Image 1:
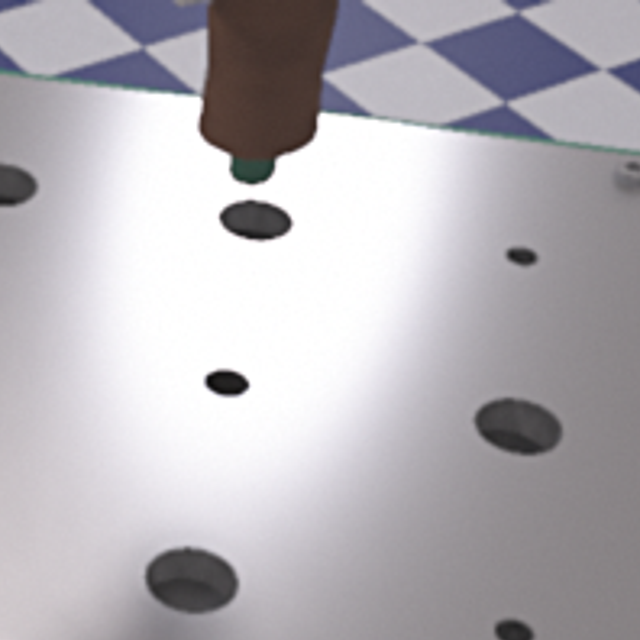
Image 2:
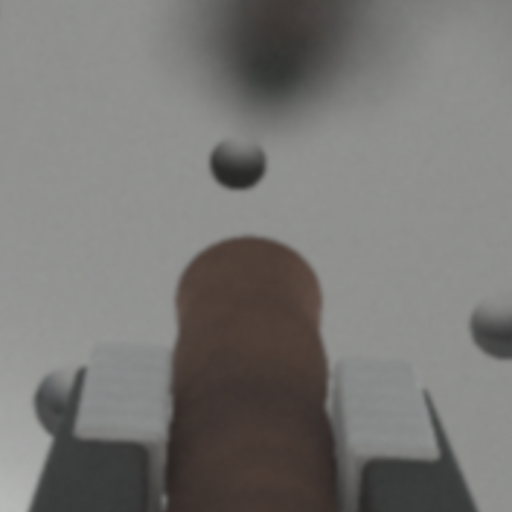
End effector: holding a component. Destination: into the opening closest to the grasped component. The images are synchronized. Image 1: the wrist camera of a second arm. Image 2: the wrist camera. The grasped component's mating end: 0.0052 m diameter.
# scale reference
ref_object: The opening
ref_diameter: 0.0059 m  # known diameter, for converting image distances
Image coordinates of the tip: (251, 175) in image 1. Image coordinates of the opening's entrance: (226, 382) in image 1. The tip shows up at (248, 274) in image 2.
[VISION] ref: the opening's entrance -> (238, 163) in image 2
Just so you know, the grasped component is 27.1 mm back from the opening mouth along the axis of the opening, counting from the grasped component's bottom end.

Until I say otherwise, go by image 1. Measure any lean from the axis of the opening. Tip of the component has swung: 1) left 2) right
2
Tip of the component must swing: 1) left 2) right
1
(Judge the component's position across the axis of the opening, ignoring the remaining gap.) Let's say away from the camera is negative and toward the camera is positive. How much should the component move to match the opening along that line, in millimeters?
-1.2 mm
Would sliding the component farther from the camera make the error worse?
No
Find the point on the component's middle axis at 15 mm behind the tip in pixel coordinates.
(269, 31)
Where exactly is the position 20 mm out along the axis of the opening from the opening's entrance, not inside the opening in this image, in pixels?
(258, 231)
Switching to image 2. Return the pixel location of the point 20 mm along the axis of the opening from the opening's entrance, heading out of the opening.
(227, 241)
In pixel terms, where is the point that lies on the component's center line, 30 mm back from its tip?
(250, 469)
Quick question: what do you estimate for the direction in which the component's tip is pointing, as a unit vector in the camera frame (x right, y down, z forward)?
[0.03, -0.41, 0.91]
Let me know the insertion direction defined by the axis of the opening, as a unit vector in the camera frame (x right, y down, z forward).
[0.08, -0.37, 0.93]
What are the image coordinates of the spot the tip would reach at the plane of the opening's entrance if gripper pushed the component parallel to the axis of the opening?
(259, 164)
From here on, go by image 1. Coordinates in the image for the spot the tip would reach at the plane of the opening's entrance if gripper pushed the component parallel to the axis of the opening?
(209, 386)
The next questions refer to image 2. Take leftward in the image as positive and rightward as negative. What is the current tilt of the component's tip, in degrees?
3°
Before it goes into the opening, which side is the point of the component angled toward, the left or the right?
It's angled toward the left.
